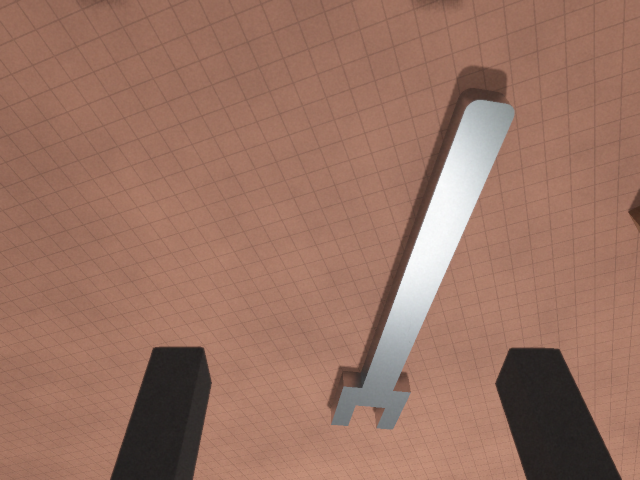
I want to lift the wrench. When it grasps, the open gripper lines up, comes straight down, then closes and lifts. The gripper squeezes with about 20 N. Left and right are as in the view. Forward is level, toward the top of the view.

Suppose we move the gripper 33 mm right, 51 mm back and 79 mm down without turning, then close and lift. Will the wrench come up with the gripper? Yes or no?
Yes

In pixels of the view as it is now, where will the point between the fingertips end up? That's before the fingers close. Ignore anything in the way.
(412, 283)

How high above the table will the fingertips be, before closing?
5 mm

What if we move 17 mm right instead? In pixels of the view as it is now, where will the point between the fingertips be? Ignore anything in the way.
(423, 361)

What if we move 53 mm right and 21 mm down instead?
(538, 297)

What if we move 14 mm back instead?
(352, 393)

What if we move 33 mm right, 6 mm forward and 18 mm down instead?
(476, 290)

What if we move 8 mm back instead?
(353, 379)

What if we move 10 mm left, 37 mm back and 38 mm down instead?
(316, 338)
